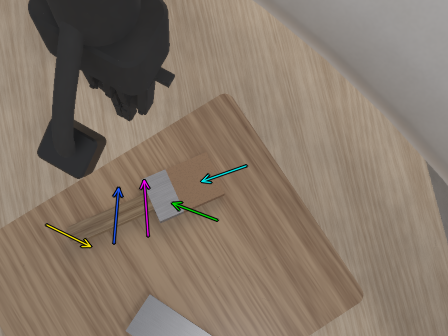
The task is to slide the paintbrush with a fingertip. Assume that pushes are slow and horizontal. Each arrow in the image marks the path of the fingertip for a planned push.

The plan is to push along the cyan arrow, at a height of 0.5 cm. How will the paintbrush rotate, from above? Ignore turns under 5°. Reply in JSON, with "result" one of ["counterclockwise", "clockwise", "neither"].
{"result": "neither"}
